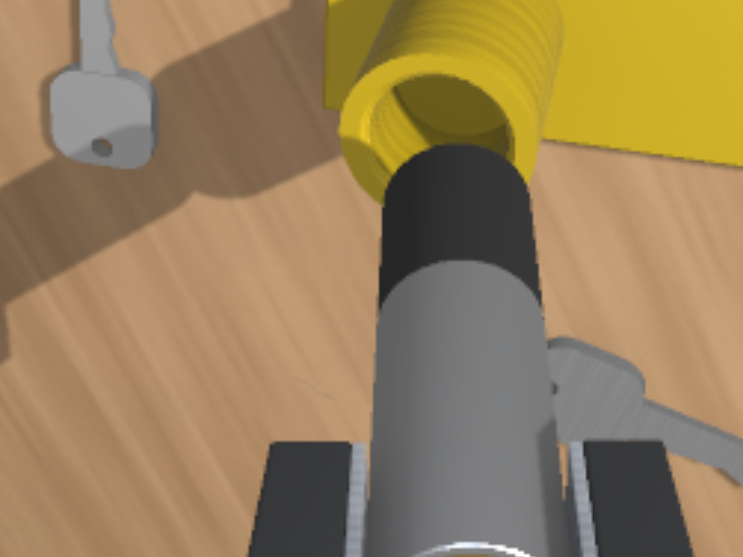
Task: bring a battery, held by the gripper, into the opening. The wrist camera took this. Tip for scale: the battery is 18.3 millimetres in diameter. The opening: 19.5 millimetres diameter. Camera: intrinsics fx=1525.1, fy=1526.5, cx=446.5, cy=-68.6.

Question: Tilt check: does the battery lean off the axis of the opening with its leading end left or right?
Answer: left
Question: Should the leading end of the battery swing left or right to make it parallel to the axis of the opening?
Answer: right
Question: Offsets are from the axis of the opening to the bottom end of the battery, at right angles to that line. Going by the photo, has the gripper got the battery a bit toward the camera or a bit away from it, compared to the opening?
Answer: A bit toward the camera, 4.1 mm.
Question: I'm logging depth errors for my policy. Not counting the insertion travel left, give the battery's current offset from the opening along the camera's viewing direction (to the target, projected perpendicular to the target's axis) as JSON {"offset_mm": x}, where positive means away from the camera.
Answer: {"offset_mm": -4.1}
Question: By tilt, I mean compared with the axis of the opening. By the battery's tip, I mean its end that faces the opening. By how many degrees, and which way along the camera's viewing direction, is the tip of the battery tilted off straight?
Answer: 4° away from the camera
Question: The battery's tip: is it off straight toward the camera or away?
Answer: Away, by 4°.
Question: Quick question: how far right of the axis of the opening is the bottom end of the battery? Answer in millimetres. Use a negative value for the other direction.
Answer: +5.0
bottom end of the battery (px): (456, 205)
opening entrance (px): (436, 142)
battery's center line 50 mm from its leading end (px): (465, 500)
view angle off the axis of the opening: 33°
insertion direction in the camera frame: [0.18, -0.40, 0.90]
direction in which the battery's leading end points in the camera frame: [-0.01, -0.38, 0.92]
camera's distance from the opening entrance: 20.9 cm
